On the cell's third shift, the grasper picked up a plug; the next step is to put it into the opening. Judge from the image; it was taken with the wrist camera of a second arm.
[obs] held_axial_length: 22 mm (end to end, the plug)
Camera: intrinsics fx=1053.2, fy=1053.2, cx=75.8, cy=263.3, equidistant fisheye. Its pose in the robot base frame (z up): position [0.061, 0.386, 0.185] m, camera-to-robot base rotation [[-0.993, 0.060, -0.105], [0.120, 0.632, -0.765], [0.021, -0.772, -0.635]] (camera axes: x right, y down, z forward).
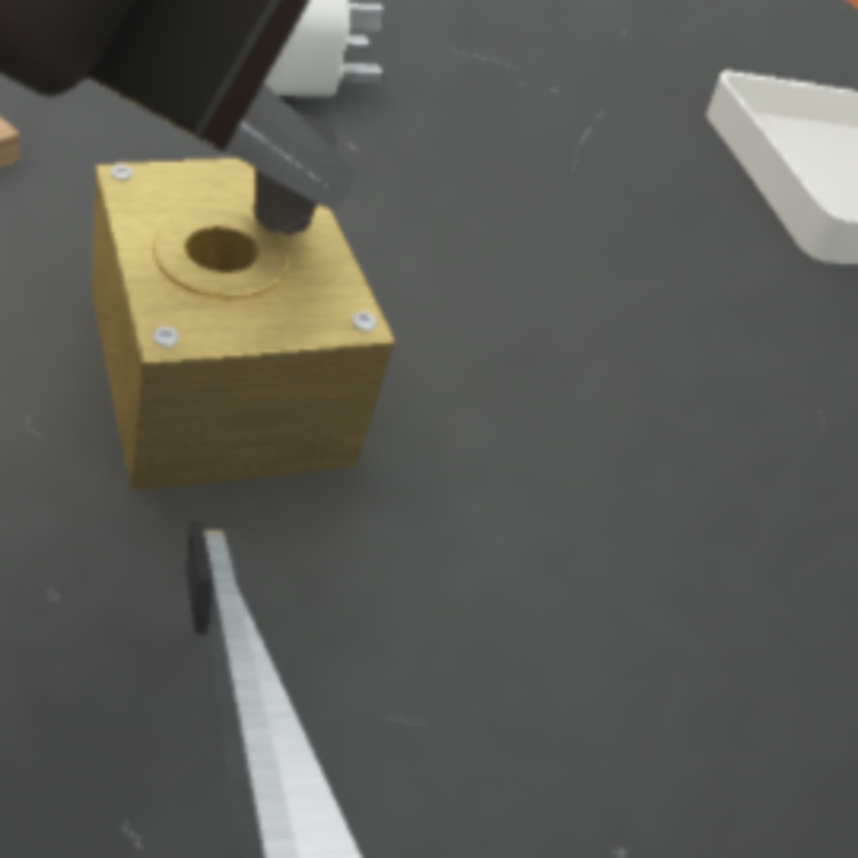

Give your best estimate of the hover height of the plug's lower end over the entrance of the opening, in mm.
2 mm
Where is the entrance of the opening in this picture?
(221, 248)
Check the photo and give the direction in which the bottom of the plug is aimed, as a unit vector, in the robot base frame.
[0.02, 0.01, -1.00]
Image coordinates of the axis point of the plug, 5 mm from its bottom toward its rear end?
(285, 198)
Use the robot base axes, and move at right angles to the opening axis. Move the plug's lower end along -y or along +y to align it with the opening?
+y
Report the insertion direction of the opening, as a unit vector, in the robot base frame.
[0.00, 0.00, -1.00]
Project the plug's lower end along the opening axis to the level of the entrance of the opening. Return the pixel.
(280, 225)
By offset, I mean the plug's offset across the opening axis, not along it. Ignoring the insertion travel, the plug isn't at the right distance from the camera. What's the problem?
It's too far from the camera.
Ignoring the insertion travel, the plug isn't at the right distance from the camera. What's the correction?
Bring it closer to the camera.
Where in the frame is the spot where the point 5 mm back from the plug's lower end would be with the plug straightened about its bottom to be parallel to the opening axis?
(285, 198)
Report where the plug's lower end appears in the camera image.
(282, 216)
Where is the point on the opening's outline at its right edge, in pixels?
(258, 254)
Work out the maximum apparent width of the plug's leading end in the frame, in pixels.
59 px
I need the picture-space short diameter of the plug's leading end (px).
34 px
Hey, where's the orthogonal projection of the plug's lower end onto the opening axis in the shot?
(223, 240)
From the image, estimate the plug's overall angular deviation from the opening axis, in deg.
1°
